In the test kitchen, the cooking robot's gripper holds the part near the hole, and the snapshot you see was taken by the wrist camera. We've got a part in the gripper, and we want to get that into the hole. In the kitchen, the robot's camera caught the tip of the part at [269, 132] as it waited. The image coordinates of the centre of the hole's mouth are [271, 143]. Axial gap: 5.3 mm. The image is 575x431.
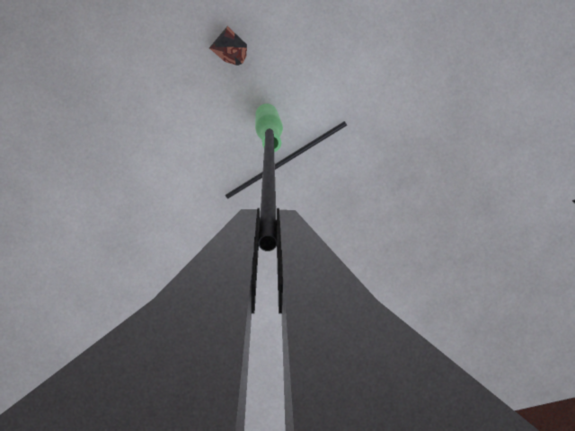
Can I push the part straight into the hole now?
Not yet. Swing the part's tail end 2° toward the top of the picture, pivoting on its tip. Move the part 1 mm right and 6 mm toward the bottom of the picture. Then push it straight in.
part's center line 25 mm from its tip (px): [269, 144]
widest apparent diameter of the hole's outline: 13 px
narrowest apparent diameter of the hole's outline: 13 px
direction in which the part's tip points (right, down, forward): [-0.04, -0.42, 0.91]
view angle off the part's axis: 12°
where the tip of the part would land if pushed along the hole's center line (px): [269, 131]
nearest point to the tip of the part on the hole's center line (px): [272, 145]
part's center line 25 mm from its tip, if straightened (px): [271, 142]
